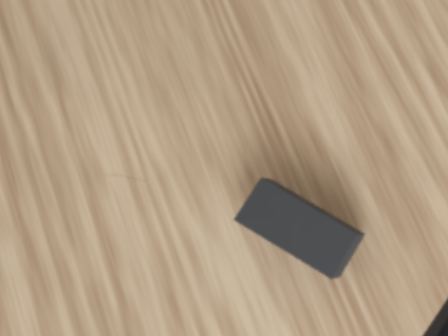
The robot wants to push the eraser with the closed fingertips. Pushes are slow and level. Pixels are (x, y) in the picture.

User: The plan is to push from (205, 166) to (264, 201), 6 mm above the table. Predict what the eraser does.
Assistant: It slides along with almost no turn.
